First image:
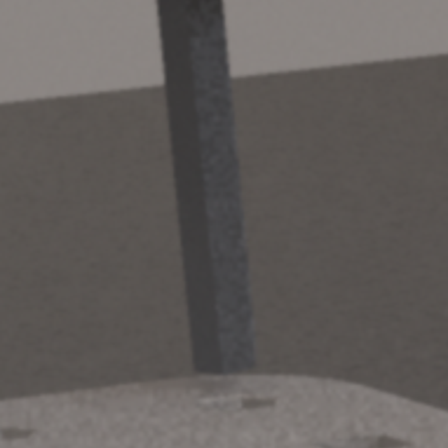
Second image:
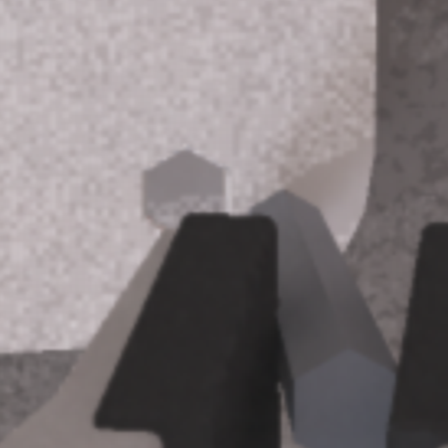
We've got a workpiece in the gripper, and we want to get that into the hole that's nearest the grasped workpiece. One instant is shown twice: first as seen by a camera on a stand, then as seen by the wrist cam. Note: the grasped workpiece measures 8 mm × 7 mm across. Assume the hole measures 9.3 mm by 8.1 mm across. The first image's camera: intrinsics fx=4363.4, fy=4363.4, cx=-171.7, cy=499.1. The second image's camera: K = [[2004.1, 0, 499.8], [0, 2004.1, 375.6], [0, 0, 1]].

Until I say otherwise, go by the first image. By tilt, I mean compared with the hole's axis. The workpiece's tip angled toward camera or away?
away

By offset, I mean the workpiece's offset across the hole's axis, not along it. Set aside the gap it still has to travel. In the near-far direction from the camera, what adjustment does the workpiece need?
Move it nearer the camera.

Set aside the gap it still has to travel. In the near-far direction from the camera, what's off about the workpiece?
It's too far from the camera.

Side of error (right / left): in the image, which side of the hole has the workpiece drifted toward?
Left

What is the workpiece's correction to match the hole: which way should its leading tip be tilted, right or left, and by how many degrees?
Left, 3 degrees

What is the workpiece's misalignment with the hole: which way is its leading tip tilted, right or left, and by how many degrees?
Right, 3 degrees

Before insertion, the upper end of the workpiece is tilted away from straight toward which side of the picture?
Left
